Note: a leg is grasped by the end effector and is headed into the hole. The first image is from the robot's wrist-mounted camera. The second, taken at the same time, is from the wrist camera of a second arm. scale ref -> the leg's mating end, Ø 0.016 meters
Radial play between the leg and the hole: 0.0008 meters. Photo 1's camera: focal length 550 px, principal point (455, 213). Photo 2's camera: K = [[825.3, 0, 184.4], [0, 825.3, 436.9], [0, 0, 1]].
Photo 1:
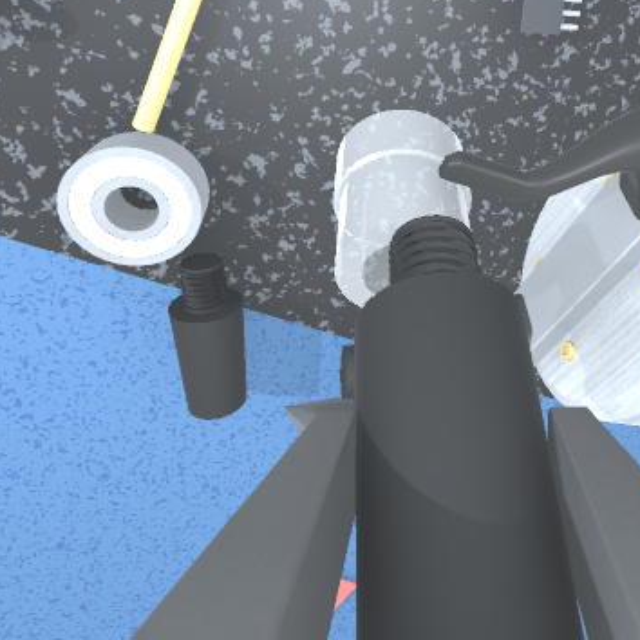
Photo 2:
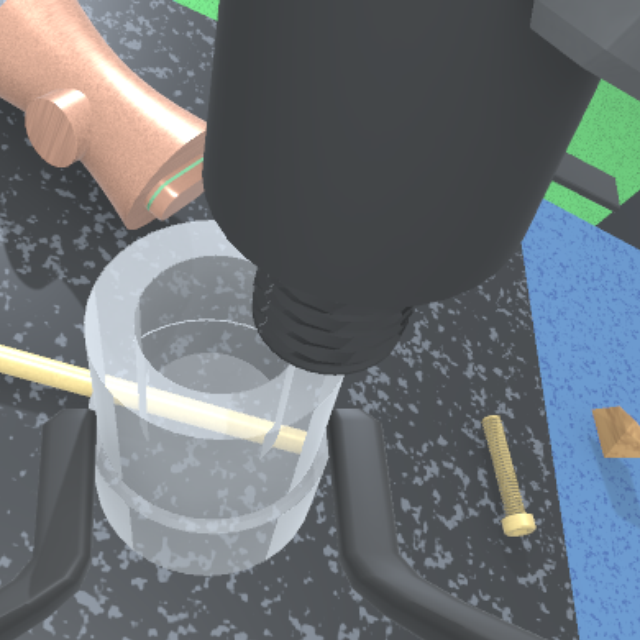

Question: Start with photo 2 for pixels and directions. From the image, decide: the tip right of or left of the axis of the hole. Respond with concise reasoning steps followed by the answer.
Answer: Tip at (327, 313), hole at (218, 321)
Gap along the axis ≈ 1.8 mm
Pushed straight in, it lands at (324, 324)
Its miss has a component of 104.1 px right
Scale that way ≈ 9.68 px/mm
Offset = 104.1 / 9.68 = 10.8 mm
Final answer: Right
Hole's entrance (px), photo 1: (406, 273)
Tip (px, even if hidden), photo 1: (432, 243)
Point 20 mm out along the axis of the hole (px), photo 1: (410, 361)
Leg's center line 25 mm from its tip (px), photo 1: (443, 362)
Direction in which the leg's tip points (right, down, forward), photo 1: [-0.10, -0.68, 0.73]
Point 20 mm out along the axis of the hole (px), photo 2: (232, 176)
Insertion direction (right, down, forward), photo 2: [-0.02, 0.47, 0.88]
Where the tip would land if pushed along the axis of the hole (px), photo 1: (431, 237)

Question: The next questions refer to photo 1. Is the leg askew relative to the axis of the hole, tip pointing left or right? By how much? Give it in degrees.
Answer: 0°

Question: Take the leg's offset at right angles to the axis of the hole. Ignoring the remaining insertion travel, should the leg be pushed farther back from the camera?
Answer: Yes.

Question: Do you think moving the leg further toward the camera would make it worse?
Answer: Yes
